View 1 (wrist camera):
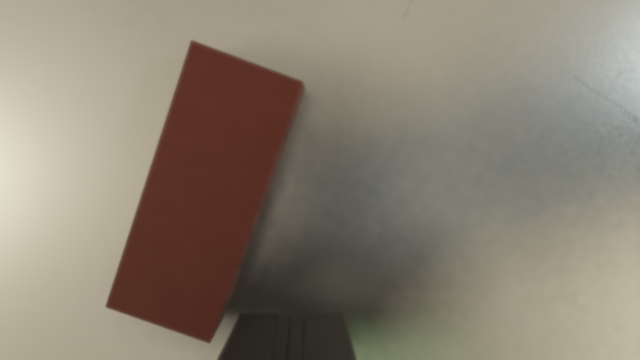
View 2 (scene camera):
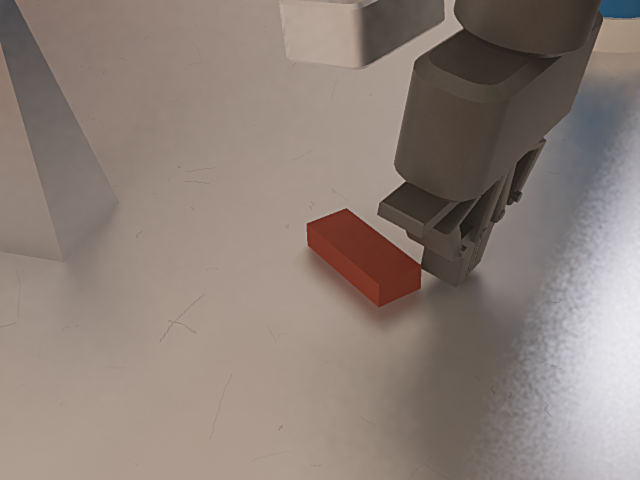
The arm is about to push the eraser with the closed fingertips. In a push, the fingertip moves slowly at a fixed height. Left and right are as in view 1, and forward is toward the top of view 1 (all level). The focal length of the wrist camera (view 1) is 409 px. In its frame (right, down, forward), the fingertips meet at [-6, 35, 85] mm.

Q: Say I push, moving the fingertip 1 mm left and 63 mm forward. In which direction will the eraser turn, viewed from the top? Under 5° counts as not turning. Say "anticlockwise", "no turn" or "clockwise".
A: anticlockwise
